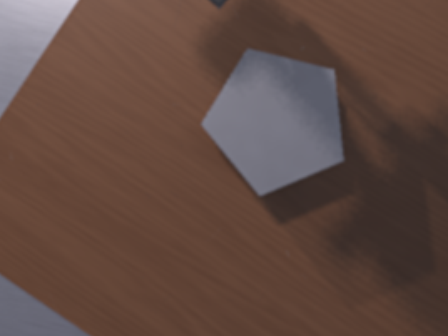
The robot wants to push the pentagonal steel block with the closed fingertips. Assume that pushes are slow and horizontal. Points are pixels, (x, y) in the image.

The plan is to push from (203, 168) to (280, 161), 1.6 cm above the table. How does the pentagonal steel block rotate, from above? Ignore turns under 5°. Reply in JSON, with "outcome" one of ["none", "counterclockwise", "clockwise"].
{"outcome": "counterclockwise"}

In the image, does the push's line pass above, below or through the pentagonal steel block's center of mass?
Below it

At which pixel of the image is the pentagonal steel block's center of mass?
(273, 117)

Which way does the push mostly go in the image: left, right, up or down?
right
